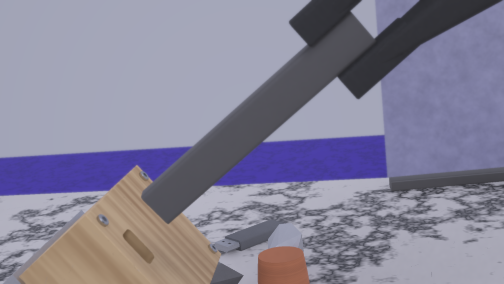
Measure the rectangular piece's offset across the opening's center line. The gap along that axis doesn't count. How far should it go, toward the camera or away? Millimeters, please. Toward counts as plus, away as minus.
-19.9 mm
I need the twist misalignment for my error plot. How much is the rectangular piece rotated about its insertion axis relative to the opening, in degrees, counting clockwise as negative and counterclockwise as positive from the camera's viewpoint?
8.2°
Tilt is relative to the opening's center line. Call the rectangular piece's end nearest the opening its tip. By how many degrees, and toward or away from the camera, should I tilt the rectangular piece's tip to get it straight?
2.4 degrees, away from the camera.
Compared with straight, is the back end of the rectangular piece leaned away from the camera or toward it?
Away from the camera
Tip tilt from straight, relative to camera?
2.4° toward the camera.
